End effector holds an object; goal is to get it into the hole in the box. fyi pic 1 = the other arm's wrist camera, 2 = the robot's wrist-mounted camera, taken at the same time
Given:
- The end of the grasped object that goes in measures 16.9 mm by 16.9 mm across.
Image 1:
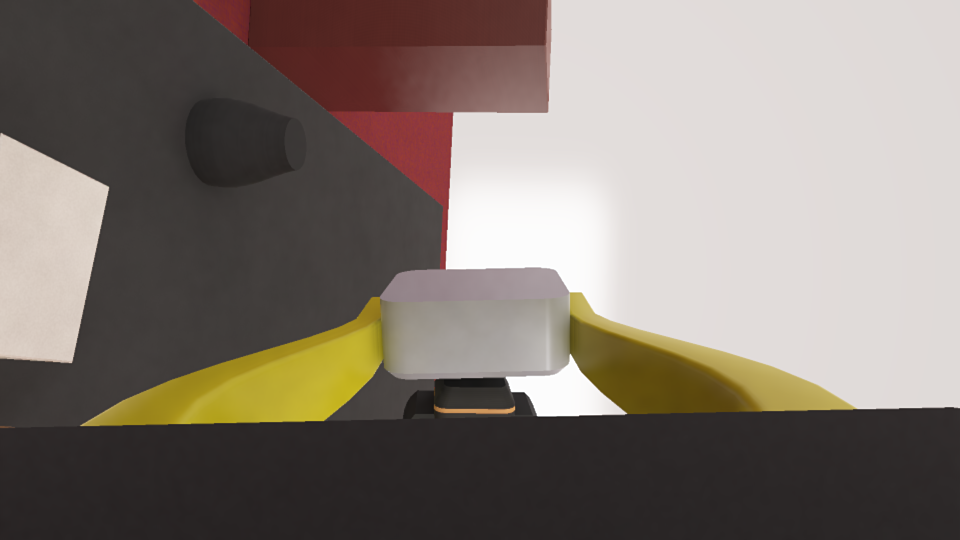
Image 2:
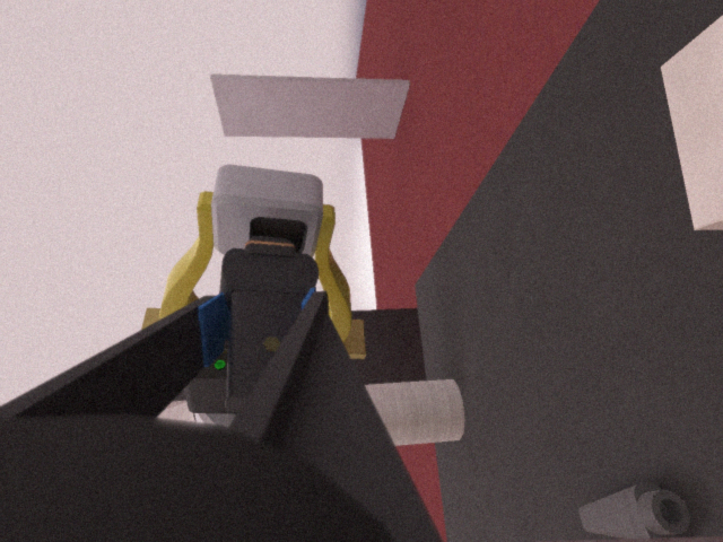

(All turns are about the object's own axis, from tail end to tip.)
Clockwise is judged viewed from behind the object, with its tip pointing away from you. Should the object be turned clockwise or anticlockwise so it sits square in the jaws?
Anticlockwise
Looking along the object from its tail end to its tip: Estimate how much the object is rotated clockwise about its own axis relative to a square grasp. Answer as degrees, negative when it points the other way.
19
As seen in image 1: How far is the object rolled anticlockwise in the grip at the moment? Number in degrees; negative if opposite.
19
